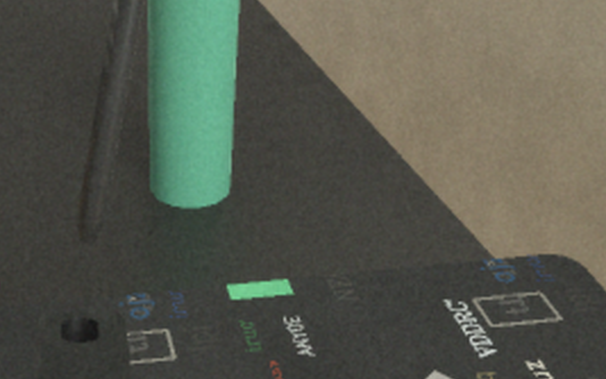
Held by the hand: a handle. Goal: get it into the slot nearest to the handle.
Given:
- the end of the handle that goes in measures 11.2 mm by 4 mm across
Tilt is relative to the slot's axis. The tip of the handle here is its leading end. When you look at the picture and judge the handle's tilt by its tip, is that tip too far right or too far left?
The tip is too far left.
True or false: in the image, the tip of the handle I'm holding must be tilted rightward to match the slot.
True
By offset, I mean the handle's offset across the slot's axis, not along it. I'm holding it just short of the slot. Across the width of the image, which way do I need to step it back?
To the left.
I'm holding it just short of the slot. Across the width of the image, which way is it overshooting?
To the right.
